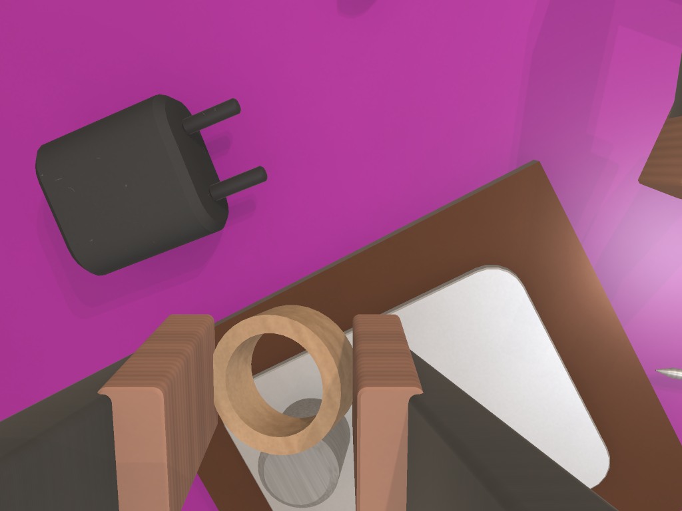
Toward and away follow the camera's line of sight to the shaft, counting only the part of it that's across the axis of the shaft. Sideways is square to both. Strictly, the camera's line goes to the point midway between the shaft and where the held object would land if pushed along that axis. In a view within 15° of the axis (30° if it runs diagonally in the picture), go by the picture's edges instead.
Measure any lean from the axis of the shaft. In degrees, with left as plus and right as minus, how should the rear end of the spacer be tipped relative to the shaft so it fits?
-11°
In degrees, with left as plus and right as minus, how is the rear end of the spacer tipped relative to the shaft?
+11°
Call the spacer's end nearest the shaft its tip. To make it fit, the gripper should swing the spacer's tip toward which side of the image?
Left
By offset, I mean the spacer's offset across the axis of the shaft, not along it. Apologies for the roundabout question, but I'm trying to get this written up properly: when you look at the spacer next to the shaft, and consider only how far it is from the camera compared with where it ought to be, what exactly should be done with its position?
Move it farther from the camera
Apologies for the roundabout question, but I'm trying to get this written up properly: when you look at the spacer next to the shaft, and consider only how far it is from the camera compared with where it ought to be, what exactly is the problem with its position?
It's too close to the camera
